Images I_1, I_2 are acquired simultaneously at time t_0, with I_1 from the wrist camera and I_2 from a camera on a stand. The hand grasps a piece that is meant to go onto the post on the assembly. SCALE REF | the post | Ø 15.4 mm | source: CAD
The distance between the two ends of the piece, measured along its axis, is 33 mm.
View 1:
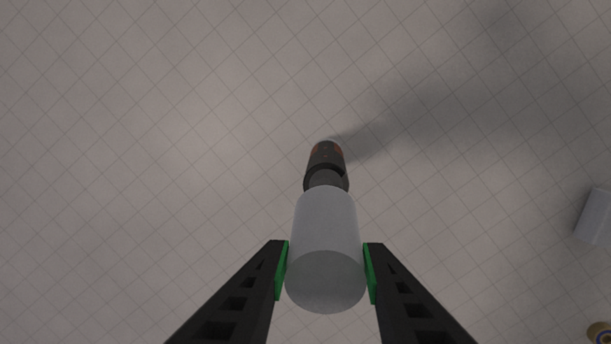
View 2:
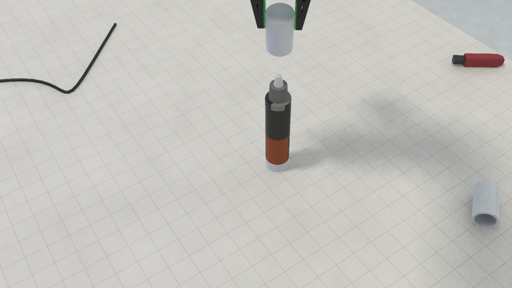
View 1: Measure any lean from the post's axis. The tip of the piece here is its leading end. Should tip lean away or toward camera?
away
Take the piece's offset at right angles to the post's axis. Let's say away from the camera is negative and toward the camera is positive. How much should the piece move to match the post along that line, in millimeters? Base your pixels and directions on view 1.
-4 mm
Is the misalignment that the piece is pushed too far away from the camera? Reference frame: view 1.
No
